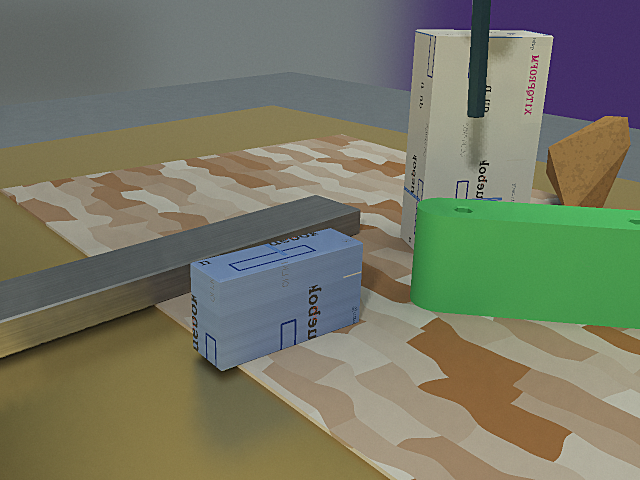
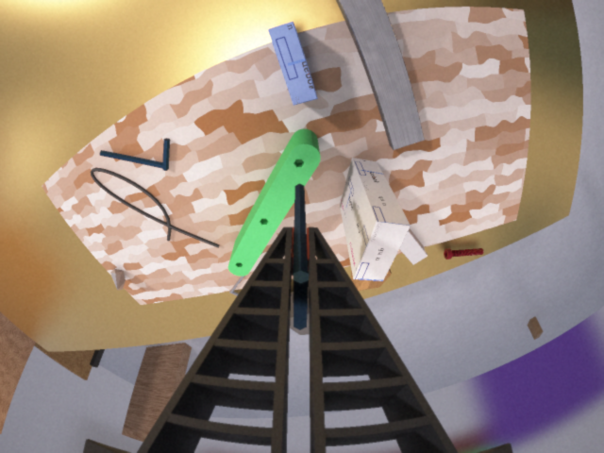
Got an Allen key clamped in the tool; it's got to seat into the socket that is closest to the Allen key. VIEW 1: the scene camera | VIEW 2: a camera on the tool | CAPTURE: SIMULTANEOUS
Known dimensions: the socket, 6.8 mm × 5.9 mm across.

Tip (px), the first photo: [475, 116]
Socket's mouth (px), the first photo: [463, 209]
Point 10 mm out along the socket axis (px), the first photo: [466, 180]
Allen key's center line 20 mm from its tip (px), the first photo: [478, 52]
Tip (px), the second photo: [299, 187]
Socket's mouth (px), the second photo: [299, 163]
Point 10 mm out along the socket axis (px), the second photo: [299, 170]
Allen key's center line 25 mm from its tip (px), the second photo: [299, 210]
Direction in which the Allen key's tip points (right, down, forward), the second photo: [-0.01, -0.58, 0.81]
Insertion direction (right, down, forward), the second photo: [0.01, -0.63, 0.78]
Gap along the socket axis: 31 mm
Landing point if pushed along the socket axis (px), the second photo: [300, 165]
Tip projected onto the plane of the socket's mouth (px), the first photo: [465, 208]
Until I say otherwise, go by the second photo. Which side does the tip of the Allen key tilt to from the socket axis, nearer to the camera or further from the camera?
Further
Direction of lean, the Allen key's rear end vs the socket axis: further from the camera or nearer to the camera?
Nearer
